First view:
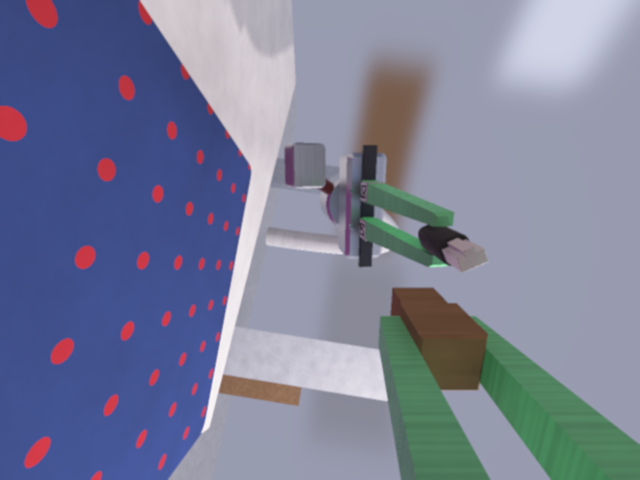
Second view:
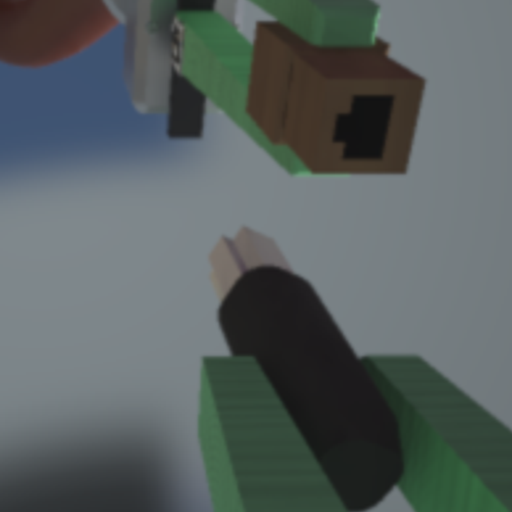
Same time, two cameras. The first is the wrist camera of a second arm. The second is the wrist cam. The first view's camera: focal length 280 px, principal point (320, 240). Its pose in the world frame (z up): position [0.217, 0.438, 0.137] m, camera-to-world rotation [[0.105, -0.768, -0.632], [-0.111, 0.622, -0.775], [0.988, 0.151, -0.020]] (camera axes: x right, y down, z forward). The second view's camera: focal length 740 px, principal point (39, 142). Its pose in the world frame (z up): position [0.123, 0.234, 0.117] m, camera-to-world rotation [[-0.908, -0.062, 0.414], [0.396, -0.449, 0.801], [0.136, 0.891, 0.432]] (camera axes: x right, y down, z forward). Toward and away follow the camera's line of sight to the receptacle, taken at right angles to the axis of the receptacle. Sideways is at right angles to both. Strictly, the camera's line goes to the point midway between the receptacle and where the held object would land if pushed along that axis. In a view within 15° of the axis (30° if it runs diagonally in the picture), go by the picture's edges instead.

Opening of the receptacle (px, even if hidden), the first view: (411, 305)
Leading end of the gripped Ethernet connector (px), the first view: (473, 260)
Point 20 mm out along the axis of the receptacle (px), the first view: (398, 286)
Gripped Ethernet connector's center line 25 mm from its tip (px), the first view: (446, 244)
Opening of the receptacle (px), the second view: (367, 127)
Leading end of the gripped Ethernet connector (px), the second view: (240, 256)
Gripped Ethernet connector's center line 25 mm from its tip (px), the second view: (285, 344)
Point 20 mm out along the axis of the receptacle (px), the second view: (426, 177)
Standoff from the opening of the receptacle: 1.5 mm
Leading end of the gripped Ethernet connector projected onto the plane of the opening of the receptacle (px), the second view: (238, 252)
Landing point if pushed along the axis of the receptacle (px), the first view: (475, 261)

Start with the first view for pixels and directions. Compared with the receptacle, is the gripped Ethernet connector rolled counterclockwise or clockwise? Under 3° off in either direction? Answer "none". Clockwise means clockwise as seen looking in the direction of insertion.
Clockwise

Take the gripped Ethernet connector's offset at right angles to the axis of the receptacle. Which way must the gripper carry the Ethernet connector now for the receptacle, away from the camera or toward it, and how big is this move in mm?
Toward the camera, 4.8 mm.

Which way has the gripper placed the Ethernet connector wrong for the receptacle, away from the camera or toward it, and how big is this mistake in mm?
Away from the camera, 4.8 mm.
